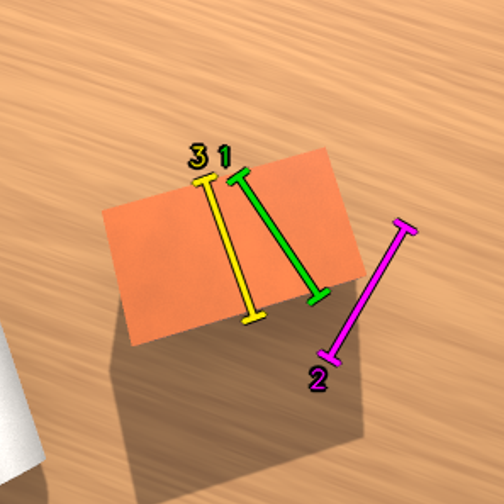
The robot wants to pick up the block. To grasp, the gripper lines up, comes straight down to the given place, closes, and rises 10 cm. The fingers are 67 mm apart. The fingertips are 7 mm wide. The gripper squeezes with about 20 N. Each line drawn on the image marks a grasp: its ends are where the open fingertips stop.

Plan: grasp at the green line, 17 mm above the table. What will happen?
It's held firmly, and lifts cleanly.
